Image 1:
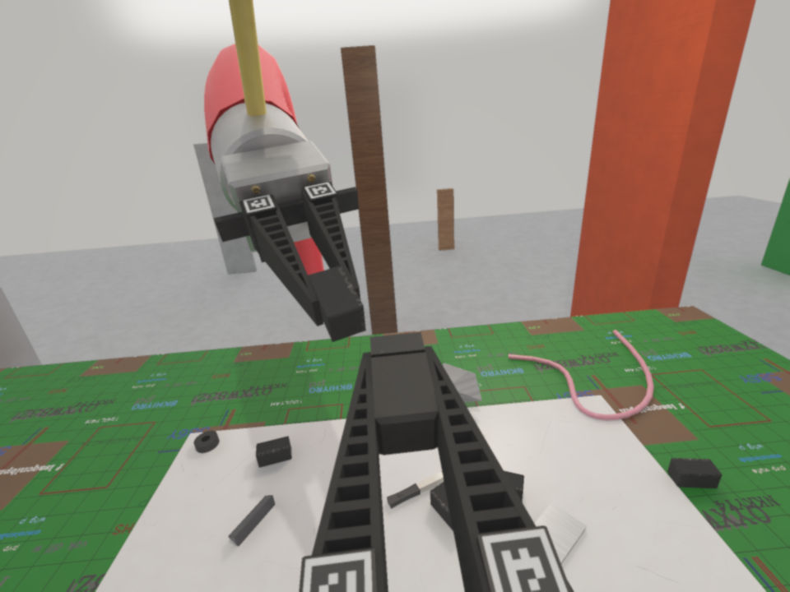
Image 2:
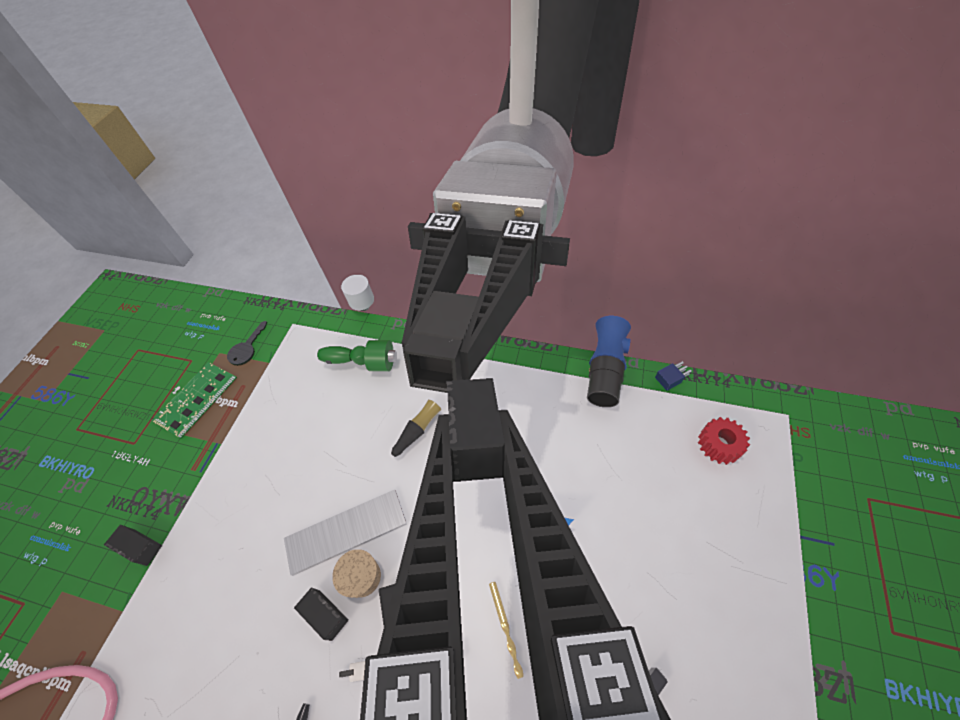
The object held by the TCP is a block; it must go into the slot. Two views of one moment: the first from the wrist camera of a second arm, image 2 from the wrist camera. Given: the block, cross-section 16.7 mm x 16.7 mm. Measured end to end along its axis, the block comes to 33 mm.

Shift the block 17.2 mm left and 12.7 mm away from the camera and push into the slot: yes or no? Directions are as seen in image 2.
No. Swing the block's tail end 15.7° left and 13.3° away from the camera, pivoting on its leading end. Then make that move, and guide it straight in.
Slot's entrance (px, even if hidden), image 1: [396, 352]
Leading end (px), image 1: [348, 325]
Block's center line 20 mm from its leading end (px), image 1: [334, 297]
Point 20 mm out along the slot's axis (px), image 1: [392, 323]
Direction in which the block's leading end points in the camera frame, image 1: [0.42, 0.62, -0.66]
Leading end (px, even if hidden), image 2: [470, 395]
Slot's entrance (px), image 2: [431, 373]
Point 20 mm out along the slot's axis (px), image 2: [415, 411]
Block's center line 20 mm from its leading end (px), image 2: [474, 435]
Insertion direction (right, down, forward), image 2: [0.23, -0.69, 0.68]
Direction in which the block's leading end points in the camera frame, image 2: [-0.10, -0.61, 0.79]
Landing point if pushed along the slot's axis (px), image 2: [479, 369]
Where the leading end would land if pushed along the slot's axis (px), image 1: [348, 346]
